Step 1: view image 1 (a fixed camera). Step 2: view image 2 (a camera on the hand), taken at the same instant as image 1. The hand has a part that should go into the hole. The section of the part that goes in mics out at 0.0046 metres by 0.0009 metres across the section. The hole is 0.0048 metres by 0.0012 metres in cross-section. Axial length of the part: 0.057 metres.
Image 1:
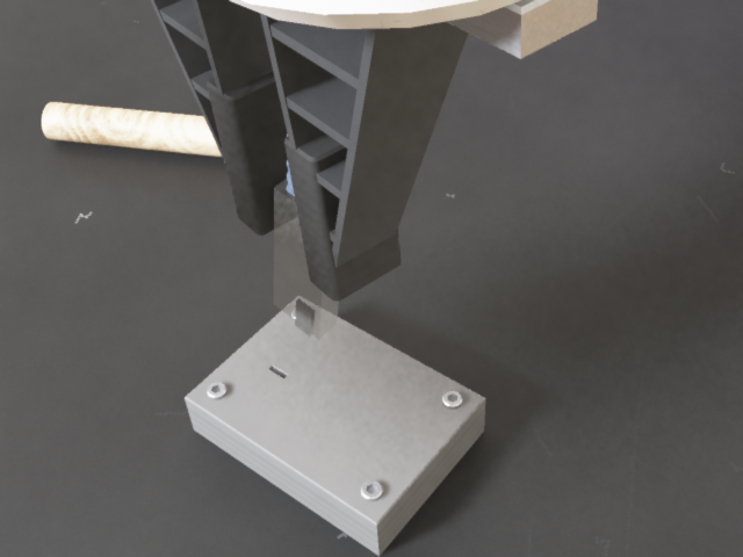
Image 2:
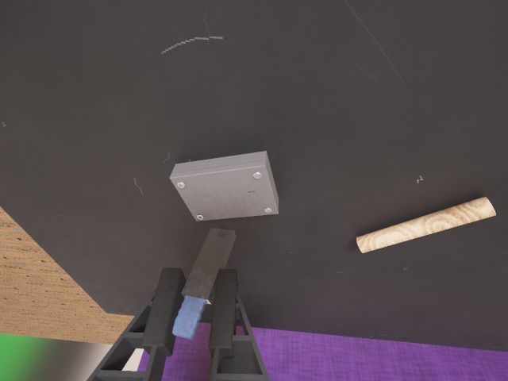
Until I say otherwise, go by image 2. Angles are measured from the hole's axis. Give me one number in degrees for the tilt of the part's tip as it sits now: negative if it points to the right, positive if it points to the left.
-10°
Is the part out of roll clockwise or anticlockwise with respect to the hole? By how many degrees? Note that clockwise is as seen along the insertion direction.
clockwise, 3 deg
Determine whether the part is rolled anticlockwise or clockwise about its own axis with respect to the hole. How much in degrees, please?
clockwise, 3 deg
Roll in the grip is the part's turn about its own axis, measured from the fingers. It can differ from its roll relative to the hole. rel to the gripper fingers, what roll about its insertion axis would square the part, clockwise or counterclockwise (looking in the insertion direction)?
clockwise
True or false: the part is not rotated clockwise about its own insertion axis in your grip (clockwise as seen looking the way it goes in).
True
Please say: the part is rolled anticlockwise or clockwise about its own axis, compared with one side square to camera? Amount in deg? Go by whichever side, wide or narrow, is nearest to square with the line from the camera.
Hard to tell from this view: probably between 18 deg anticlockwise and 62 deg anticlockwise. I'd look again from closer, or from another side.
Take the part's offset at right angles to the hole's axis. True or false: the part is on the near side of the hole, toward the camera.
False
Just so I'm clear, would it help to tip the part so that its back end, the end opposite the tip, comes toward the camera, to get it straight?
Yes
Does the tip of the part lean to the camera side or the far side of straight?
It leans to the camera side, by 3°.
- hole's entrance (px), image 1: (278, 371)
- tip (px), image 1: (304, 330)
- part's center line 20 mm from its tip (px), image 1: (306, 273)
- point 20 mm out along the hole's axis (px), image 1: (267, 314)
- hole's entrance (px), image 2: (250, 192)
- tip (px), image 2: (227, 223)
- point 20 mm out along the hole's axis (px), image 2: (247, 218)
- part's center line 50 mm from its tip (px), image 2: (188, 317)
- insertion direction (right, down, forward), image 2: [0.08, -0.71, 0.70]
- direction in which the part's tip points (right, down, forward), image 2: [0.26, -0.71, 0.66]
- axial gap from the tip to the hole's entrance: 21.8 mm
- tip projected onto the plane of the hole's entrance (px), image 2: (232, 194)
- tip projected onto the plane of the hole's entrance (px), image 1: (313, 392)
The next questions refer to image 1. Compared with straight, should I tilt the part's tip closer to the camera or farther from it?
Closer to the camera.
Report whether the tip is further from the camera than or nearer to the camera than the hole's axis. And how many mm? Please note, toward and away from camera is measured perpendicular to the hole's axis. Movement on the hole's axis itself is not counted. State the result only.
nearer, 8.1 mm
